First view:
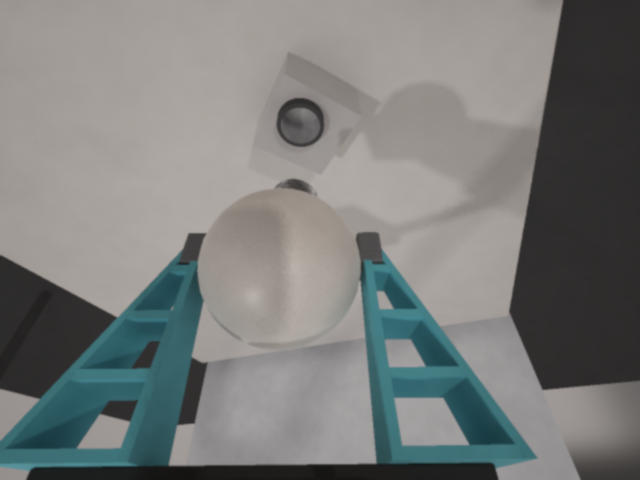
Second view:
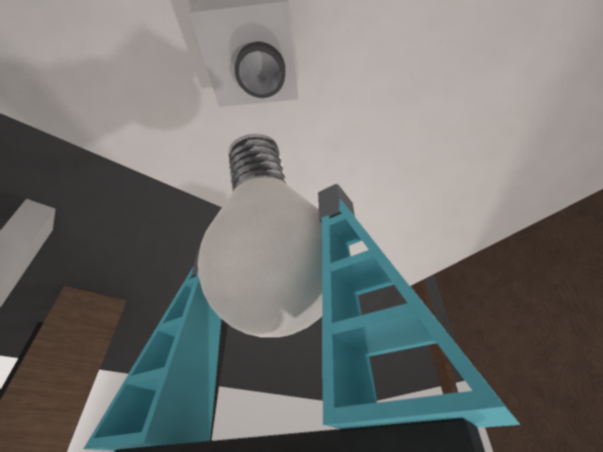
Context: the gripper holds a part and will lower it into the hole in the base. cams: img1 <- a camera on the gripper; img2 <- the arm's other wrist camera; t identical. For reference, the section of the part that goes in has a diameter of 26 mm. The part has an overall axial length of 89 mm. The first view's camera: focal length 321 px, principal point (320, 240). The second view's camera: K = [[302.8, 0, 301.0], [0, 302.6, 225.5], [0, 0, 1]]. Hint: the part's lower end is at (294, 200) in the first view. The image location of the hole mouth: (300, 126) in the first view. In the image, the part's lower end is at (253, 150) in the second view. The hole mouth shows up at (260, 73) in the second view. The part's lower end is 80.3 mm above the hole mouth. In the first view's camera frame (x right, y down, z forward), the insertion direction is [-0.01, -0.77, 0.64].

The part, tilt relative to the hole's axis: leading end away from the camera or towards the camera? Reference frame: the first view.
Away
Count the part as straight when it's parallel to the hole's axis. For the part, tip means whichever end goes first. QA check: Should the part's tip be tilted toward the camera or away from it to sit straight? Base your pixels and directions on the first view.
The tip should be tilted 18° toward the camera.
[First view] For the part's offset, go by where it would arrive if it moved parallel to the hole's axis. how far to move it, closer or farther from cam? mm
farther, 4 mm
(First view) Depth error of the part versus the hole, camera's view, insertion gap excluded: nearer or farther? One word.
nearer
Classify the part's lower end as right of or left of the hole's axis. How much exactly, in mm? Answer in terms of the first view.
1 mm left
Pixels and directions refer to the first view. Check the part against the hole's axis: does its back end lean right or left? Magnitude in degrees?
3 degrees left
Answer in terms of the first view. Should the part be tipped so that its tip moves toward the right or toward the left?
Its tip should move toward the left.
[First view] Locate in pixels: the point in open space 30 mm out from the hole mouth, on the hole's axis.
(299, 151)
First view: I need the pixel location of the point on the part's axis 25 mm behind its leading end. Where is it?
(290, 222)
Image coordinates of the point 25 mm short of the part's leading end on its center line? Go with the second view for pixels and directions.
(260, 192)
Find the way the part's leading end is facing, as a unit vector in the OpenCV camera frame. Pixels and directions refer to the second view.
[-0.20, -0.88, 0.42]
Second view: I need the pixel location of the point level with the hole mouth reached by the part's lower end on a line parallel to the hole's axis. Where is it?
(264, 78)
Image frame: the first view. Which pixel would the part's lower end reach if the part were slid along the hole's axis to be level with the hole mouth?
(299, 121)
